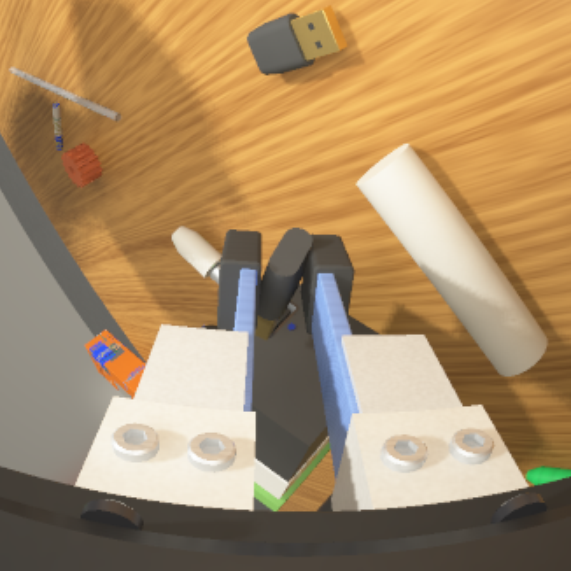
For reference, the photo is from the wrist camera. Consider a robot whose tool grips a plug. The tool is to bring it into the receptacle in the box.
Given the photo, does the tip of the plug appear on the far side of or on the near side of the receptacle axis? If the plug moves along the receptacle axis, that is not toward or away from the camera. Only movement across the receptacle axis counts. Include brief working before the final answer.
Tip at x=269, y=319, receptacle at x=276, y=316
Gap along the axis ≈ 8.1 mm
Pushed straight in, it lands at x=266, y=335
Its miss has a component of 19.5 px to the near side
Scale that way ≈ 3.08 px/mm
Offset = 19.5 / 3.08 = 6.3 mm
Final answer: near side
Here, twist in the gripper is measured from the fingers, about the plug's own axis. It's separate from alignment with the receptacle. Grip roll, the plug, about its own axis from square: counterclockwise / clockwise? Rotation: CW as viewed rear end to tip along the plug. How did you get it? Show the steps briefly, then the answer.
Across its tip, its midline runs from x=261, y=316 to x=277, y=323
Square in the fingers, that would run from x=260, y=319 to x=277, y=320
So it's rolled about 23° clockwise
Final answer: clockwise
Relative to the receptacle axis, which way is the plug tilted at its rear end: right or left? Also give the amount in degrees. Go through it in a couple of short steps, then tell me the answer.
Tip at x=269, y=319
20 mm back along its center line: x=283, y=276
If it were straight, that would be at x=276, y=274
The difference has a component of 6.8 px right
At about 4.45 px/mm, that's 6.8 / 4.45 = 1.5 mm
Its rear end leans asin(1.5 / 20) = 4° that way, so its tip points left
Final answer: 4° right
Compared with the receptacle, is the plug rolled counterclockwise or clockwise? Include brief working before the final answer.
Across its tip, its midline runs from x=261, y=316 to x=277, y=323
Matched to the receptacle, that would run from x=262, y=314 to x=275, y=325
So it's rolled about 14° counterclockwise
Final answer: counterclockwise
